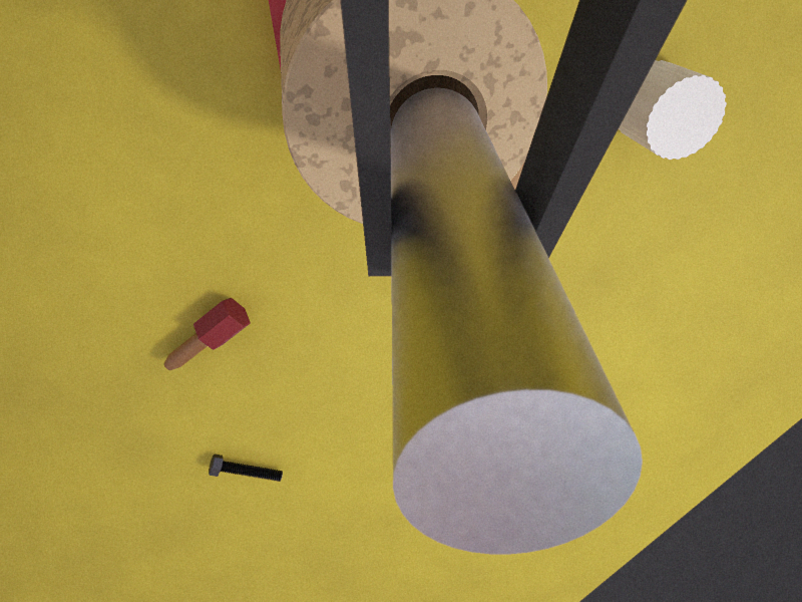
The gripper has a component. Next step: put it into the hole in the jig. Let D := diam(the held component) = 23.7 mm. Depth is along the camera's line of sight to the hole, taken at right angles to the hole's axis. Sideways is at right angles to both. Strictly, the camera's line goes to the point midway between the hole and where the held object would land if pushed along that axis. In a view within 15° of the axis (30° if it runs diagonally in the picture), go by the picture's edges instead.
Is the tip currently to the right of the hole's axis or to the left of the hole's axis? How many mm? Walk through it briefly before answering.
Tip at (436, 135), hole at (434, 126)
Gap along the axis ≈ 2.5 mm
Pushed straight in, it lands at (433, 131)
Its miss has a component of 2.2 px left
Scale that way ≈ 3.88 px/mm
Offset = 2.2 / 3.88 = 0.6 mm
Answer: 0.6 mm left
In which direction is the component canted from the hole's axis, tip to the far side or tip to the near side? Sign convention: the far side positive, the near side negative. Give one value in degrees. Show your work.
If it were straight, the component would be seen about 27° from end-on
It's seen about 17° from end-on
Its rear end leans 27 - 17 = 10° to the near side, so its tip points to the far side
Answer: 10
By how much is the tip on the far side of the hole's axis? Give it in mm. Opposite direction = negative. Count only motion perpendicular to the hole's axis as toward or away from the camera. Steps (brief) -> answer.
Tip at (436, 135), hole at (434, 126)
Gap along the axis ≈ 2.5 mm
Pushed straight in, it lands at (433, 131)
Its miss has a component of 3.9 px to the far side
Scale that way ≈ 3.49 px/mm
Offset = 3.9 / 3.49 = 1.1 mm
Answer: 1.1
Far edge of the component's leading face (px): (455, 173)
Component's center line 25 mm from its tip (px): (443, 169)
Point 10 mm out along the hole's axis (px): (442, 143)
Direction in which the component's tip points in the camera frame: [-0.02, -0.55, 0.83]
